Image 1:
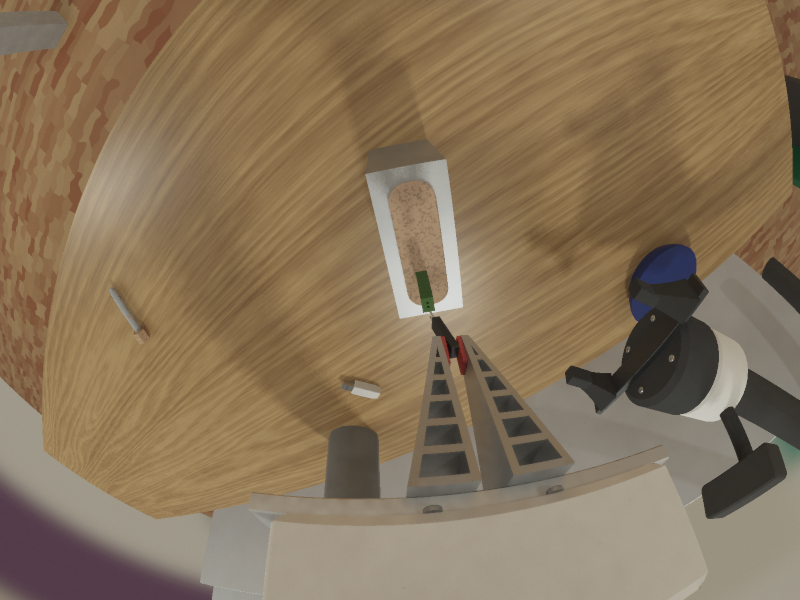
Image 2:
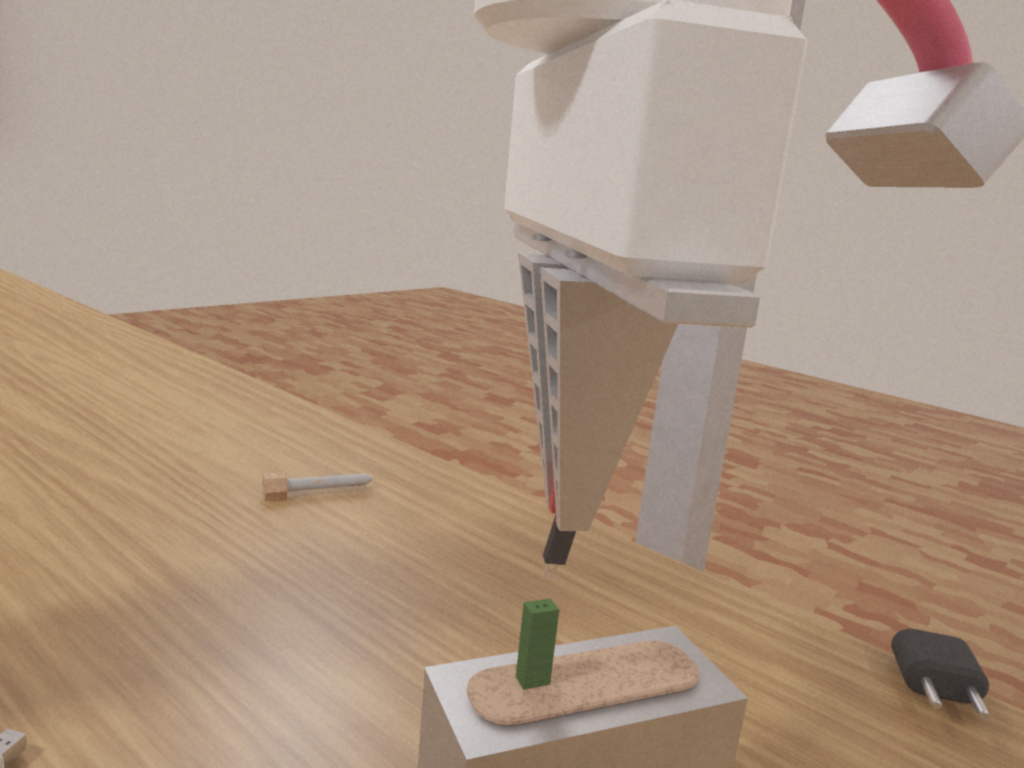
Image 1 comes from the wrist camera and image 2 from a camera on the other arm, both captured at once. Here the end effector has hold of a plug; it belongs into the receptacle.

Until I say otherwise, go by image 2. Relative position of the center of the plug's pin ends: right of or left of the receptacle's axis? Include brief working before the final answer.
Tip at [547, 578], receptacle at [541, 605]
Gap along the axis ≈ 8.7 mm
Pushed straight in, it lands at [544, 605]
Its miss has a component of 3.1 px right
Scale that way ≈ 3.44 px/mm
Offset = 3.1 / 3.44 = 0.9 mm
=> right
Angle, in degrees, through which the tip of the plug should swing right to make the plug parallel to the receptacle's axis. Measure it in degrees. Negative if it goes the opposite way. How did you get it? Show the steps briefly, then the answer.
Tip at [547, 578]
10 mm back along its center line: [556, 552]
If it were straight, that would be at [551, 547]
The difference has a component of 5.5 px right
At about 3.53 px/mm, that's 5.5 / 3.53 = 1.6 mm
Its tail end leans asin(1.6 / 10) = 9° that way, so its tip points left
=> +9
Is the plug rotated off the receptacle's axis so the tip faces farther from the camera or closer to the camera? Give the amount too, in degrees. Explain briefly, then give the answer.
Tip at [547, 578]
10 mm back along its center line: [556, 552]
If it were straight, that would be at [551, 547]
The difference has a component of 2.8 px closer to the camera
At about 1.65 px/mm, that's 2.8 / 1.65 = 1.7 mm
Its tail end leans asin(1.7 / 10) = 10° that way, so its tip points farther from the camera
=> 10° farther
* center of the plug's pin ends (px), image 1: [430, 314]
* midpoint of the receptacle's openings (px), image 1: [428, 305]
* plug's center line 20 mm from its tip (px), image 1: [445, 338]
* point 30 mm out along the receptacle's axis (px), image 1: [436, 346]
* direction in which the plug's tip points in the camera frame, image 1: [-0.25, -0.48, 0.84]
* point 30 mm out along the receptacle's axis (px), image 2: [552, 511]
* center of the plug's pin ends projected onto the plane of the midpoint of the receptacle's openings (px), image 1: [427, 303]
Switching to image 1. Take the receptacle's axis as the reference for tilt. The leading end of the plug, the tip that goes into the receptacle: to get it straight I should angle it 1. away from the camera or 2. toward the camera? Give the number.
2
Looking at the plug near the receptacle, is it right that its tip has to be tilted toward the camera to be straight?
Yes
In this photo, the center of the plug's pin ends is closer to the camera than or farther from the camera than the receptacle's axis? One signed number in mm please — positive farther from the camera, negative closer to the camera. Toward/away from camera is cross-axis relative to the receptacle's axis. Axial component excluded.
-0.9
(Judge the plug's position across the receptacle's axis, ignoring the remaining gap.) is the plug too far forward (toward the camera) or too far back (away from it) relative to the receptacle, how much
too far forward, 0.9 mm
